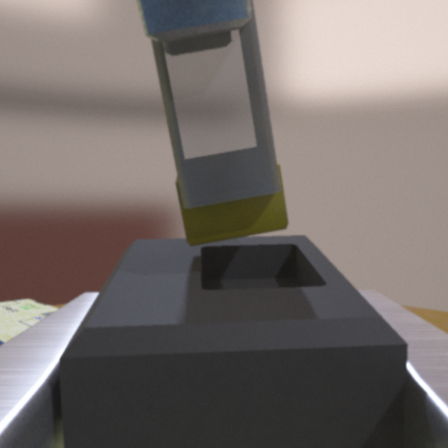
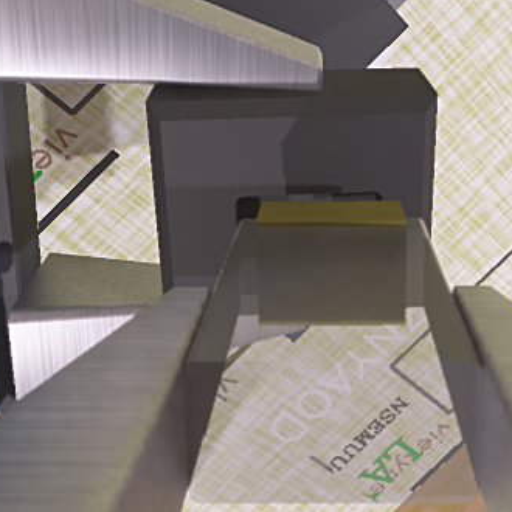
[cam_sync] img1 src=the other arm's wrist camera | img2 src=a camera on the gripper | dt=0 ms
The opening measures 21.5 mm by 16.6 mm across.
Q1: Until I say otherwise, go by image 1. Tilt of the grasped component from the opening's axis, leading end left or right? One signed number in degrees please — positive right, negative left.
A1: +9

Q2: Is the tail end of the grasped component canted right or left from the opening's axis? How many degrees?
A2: Left, 9°

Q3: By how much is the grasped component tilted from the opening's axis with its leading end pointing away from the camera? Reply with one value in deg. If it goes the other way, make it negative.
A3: +6

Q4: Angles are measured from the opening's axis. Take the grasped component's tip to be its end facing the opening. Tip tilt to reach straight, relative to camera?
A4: 6° toward the camera.

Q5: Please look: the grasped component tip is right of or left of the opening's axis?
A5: Left

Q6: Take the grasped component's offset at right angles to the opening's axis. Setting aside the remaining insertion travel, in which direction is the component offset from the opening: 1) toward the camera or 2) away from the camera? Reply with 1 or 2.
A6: 2
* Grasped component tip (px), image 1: (233, 219)
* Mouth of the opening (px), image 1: (255, 263)
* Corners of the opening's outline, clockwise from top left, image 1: (200, 246), (295, 243), (329, 286), (200, 290)
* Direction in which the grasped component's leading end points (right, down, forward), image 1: [0.16, 0.97, 0.20]
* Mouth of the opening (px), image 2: (309, 244)
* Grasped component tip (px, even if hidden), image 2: (331, 247)
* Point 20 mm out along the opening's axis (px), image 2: (319, 328)
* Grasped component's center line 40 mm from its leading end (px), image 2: (332, 425)
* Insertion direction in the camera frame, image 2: [-0.07, -0.32, 0.95]
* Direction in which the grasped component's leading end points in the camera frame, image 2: [0.01, -0.16, 0.99]
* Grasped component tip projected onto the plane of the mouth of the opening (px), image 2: (327, 225)
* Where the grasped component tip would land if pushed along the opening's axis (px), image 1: (234, 258)

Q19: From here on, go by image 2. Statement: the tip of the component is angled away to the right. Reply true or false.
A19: true

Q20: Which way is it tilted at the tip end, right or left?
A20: right
